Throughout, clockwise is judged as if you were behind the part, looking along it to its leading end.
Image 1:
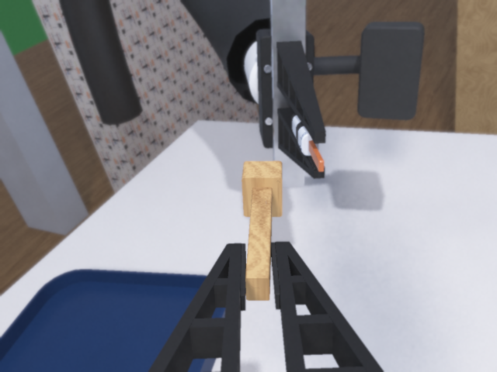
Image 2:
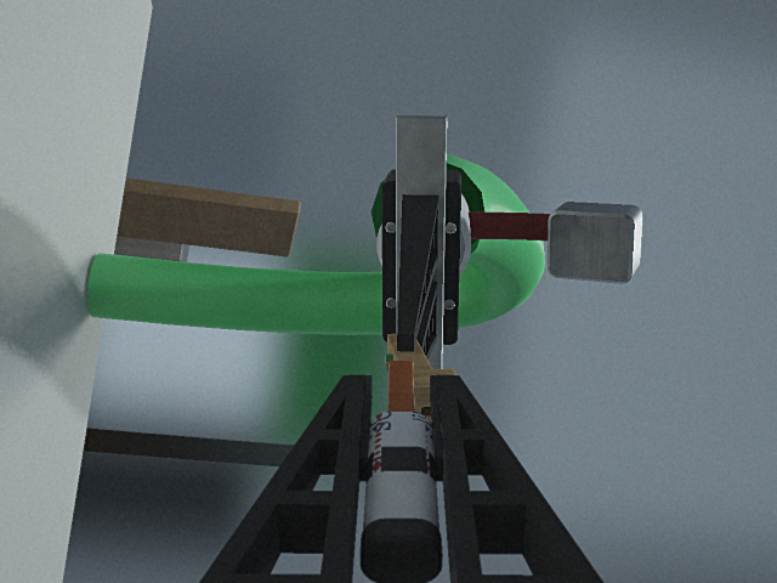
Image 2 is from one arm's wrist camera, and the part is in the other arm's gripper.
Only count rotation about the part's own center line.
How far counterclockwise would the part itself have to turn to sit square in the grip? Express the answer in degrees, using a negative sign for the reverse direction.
0.1
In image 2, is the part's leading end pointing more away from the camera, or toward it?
toward
